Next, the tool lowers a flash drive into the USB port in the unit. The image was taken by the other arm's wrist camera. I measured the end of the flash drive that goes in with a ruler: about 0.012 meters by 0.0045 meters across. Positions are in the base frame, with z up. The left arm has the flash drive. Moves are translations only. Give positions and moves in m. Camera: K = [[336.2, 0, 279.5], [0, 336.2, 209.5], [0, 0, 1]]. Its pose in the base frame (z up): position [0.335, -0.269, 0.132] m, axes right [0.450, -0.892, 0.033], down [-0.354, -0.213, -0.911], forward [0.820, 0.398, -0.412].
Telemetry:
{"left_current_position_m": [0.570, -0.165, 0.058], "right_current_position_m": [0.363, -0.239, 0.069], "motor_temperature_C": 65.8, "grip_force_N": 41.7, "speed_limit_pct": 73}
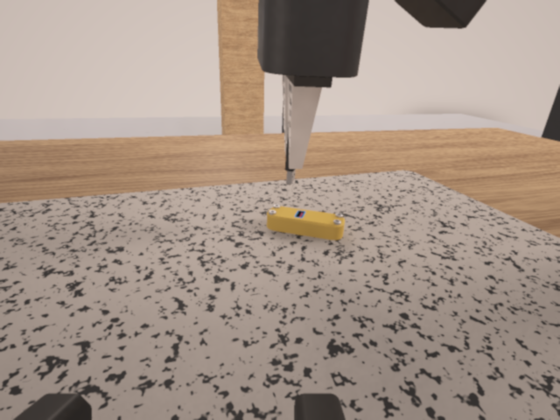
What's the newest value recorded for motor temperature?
65.8 C

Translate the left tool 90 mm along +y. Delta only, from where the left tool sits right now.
[0.000, 0.090, 0.000]
